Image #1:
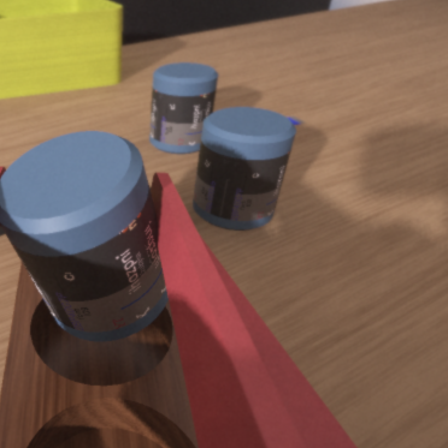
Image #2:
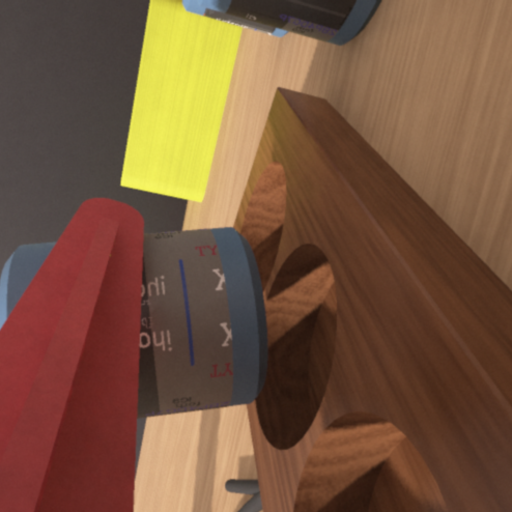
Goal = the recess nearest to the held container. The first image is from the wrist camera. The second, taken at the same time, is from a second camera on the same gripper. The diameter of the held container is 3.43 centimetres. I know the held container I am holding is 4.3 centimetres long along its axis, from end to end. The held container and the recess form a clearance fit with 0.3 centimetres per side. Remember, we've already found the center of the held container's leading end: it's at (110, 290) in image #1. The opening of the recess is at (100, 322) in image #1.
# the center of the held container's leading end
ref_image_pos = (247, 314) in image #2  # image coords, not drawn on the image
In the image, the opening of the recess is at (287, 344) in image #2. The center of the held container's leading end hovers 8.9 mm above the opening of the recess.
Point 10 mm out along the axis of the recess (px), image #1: (100, 297)
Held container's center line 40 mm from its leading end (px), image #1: (65, 179)
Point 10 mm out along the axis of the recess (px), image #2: (239, 336)
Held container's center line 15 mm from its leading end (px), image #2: (171, 322)
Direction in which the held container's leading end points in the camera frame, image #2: [0.99, -0.10, 0.11]
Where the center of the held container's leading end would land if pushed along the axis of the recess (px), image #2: (289, 321)
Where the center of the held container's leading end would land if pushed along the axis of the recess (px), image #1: (110, 312)
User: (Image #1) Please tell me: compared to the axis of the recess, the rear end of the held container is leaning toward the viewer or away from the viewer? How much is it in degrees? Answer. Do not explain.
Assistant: Toward, 7 deg
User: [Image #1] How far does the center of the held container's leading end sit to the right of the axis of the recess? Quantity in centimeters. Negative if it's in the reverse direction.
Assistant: +0.29
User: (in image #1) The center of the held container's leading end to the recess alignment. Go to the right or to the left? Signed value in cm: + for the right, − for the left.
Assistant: -0.29
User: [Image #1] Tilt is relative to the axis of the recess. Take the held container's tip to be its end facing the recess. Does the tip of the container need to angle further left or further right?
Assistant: Further left
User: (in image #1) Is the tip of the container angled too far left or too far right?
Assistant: Too far right
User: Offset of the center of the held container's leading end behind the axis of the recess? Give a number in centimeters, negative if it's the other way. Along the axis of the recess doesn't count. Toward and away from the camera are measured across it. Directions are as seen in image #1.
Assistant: +0.37
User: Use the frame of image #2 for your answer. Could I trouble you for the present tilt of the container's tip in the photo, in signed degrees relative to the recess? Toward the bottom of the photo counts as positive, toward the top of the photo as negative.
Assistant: -15°
